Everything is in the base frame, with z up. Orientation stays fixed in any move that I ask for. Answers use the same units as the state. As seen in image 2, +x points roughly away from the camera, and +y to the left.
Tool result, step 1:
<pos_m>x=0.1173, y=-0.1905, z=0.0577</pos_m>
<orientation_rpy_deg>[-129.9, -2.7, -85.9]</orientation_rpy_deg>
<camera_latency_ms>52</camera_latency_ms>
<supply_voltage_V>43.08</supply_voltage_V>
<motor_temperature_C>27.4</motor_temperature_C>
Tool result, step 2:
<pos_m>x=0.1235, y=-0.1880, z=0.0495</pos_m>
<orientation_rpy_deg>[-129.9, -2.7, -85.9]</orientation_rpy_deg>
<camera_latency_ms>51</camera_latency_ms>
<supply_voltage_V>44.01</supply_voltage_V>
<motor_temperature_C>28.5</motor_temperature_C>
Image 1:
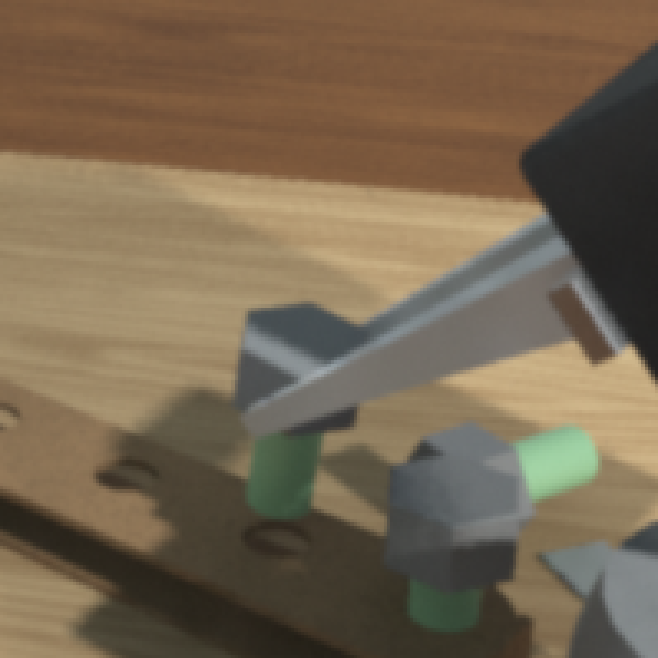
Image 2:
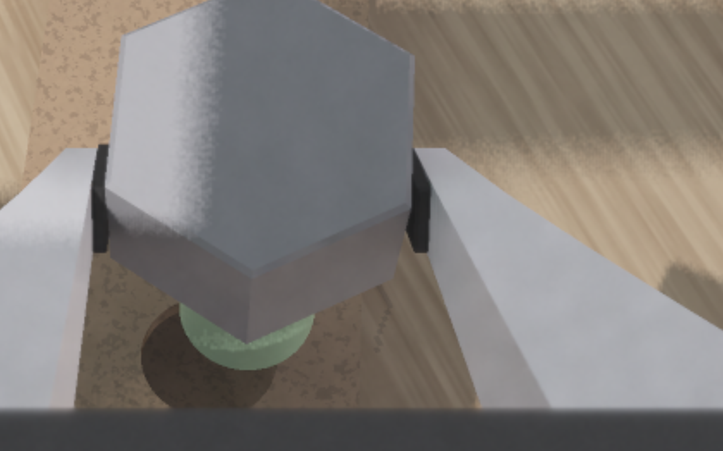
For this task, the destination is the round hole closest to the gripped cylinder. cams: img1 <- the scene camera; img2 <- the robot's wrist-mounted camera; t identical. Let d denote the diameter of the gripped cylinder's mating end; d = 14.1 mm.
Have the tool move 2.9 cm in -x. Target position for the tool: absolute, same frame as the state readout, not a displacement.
x=0.0945, y=-0.1880, z=0.0495
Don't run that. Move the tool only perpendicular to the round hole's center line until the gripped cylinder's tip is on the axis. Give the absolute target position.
x=0.1212, y=-0.1846, z=0.0495
